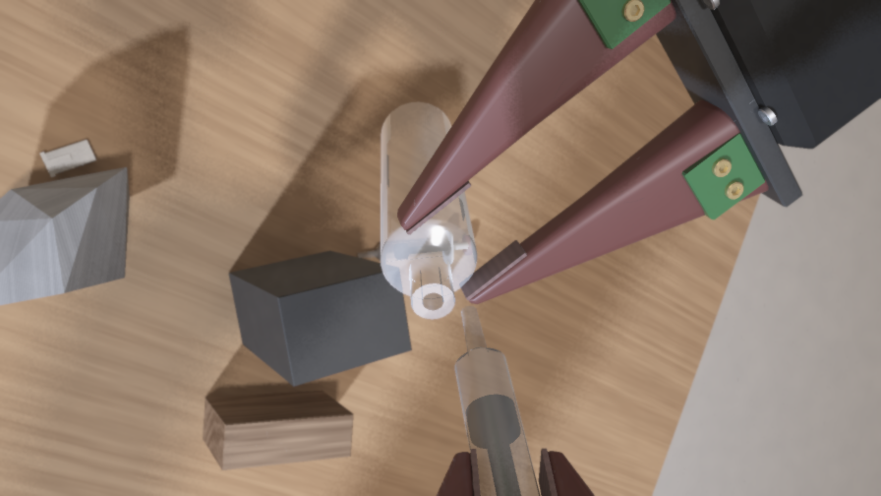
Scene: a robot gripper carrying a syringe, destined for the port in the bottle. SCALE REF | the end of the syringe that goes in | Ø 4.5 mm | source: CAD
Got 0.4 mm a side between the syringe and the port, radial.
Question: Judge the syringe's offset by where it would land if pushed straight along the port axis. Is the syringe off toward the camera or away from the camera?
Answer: toward the camera
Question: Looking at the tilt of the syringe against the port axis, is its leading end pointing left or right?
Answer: Left
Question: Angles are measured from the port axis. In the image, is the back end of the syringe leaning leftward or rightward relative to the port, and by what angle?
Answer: Rightward, 2.7°
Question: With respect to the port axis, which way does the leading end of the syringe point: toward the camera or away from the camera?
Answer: Toward
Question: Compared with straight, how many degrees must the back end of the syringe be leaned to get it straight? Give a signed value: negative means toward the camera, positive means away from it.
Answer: -10.4°
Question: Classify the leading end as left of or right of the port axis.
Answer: Right
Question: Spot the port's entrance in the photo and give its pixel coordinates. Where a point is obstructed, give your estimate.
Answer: (433, 301)
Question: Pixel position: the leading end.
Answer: (468, 311)
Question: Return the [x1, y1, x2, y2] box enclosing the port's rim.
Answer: [422, 292, 443, 310]
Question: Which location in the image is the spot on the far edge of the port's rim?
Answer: (434, 310)
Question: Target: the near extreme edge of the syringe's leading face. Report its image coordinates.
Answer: (468, 305)
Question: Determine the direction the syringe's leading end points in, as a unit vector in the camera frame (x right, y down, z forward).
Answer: [-0.13, -0.68, 0.73]
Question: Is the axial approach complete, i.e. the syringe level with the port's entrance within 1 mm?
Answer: No
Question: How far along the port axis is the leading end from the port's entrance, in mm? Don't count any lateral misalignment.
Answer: 8 mm
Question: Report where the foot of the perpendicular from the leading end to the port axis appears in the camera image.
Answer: (435, 322)
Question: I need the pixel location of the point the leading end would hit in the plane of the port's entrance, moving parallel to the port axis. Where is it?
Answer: (465, 290)
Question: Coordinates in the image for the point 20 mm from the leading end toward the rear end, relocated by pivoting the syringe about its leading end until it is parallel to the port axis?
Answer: (478, 370)
